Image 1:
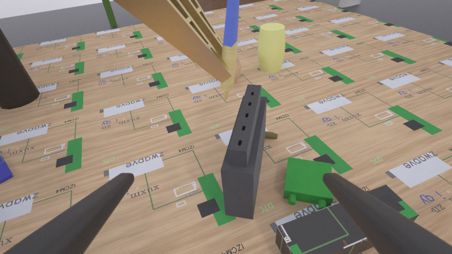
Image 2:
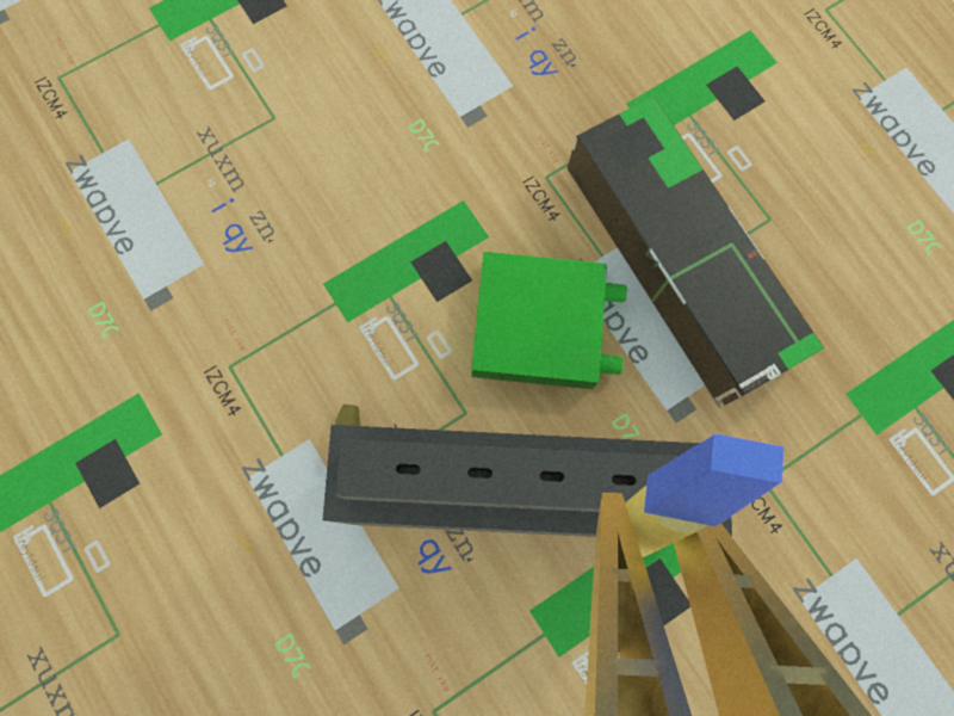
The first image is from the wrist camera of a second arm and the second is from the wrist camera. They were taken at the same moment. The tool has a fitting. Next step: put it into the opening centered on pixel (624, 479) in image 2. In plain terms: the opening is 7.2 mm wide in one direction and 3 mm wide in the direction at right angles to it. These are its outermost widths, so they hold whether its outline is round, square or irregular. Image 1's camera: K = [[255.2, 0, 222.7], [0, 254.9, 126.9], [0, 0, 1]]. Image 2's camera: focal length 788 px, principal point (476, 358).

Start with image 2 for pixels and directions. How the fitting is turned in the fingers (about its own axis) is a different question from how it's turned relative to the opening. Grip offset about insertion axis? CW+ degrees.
+8°

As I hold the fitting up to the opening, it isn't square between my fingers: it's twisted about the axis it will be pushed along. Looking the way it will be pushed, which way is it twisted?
Clockwise

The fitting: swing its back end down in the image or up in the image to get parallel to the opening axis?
down

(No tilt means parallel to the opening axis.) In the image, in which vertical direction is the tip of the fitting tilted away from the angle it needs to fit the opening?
Down

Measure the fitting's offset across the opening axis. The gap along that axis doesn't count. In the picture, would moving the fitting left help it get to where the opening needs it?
No

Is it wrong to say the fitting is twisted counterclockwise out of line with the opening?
Yes

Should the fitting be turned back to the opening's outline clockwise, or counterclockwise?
counterclockwise

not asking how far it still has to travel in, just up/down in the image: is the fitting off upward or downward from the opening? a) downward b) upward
a

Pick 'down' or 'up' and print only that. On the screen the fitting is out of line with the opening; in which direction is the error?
down

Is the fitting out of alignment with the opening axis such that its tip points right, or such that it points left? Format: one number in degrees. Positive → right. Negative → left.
-1

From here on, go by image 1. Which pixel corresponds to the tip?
(225, 98)

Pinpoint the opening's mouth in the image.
(243, 128)

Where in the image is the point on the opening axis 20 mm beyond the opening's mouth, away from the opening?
(243, 110)

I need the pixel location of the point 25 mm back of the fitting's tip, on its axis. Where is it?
(227, 73)

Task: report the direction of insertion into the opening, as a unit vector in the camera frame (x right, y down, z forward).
[0.07, 0.77, 0.63]

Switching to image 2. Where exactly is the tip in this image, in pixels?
(622, 538)

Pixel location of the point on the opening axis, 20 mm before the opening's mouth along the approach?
(639, 474)

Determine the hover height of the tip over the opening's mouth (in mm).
28.6

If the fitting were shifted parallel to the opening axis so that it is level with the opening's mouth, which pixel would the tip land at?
(602, 538)

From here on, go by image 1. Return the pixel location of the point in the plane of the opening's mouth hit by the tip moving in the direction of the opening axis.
(227, 122)

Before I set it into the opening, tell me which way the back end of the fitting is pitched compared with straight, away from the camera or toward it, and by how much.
Toward the camera by 2°

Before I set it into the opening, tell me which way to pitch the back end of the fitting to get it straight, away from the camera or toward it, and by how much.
Away from the camera by 2°
